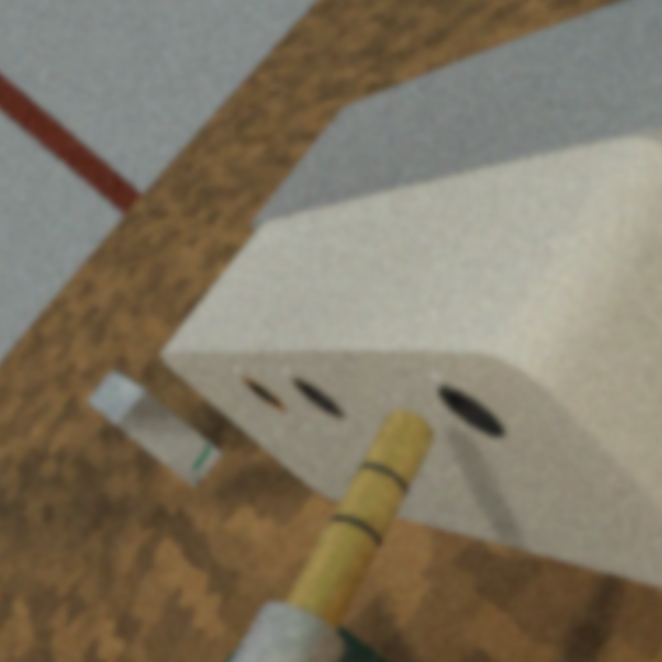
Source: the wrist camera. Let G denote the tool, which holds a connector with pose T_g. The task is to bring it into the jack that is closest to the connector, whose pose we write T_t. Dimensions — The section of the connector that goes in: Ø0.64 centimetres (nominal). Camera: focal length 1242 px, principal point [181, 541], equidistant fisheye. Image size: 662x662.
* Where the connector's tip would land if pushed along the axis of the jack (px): [439, 386]
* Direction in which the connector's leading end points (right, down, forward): [0.48, -0.78, 0.39]

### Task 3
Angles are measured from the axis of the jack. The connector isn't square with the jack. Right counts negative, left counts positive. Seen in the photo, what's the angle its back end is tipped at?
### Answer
-7°

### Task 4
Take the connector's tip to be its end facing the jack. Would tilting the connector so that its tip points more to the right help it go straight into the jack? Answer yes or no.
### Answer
yes
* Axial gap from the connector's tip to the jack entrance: 0.56 cm

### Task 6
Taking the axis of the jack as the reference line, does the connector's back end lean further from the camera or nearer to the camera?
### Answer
Nearer

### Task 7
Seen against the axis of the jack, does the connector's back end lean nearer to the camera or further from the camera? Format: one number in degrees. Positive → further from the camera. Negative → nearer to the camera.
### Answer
-18
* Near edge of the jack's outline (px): [476, 405]
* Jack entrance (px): [471, 411]
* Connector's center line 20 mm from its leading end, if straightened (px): [314, 558]
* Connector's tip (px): [413, 422]
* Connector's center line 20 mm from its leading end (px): [342, 556]
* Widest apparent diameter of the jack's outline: 57 px
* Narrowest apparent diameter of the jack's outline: 17 px
